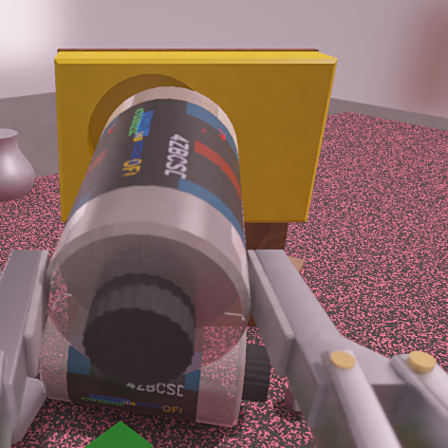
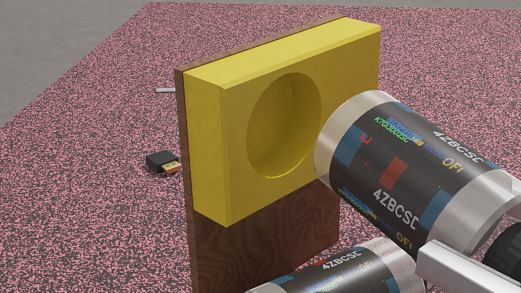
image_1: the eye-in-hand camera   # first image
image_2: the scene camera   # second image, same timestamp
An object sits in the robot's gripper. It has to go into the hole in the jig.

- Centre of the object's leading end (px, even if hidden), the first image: [167, 151]
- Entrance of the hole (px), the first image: [148, 138]
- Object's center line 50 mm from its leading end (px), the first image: [156, 223]
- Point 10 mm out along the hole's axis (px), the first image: [150, 144]
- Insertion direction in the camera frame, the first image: [0.00, -0.46, 0.89]
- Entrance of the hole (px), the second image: [285, 126]
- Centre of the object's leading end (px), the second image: [353, 136]
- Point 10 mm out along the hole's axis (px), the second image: [299, 131]
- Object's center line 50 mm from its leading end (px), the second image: [429, 193]
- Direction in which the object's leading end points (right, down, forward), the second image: [-0.57, -0.50, 0.65]
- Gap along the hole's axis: 40.5 mm
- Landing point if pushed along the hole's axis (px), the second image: [291, 113]
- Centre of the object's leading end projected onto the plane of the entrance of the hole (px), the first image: [158, 126]
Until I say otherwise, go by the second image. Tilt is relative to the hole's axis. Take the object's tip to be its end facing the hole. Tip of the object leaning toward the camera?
No
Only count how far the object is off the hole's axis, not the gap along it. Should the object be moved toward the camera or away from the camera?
toward the camera
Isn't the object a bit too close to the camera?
No
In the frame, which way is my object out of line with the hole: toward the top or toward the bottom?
top
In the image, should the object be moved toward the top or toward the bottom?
Bottom
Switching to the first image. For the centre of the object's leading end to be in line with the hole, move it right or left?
Left
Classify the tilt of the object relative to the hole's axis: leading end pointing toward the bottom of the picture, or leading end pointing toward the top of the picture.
Up
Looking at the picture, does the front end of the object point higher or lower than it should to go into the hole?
higher
